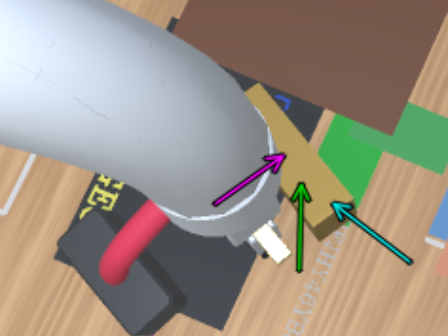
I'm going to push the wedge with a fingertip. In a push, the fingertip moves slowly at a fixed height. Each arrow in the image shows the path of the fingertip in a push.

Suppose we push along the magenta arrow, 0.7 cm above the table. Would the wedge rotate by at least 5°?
Yes

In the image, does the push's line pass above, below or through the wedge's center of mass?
Above it

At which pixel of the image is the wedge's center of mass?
(300, 175)

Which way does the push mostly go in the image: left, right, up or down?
right
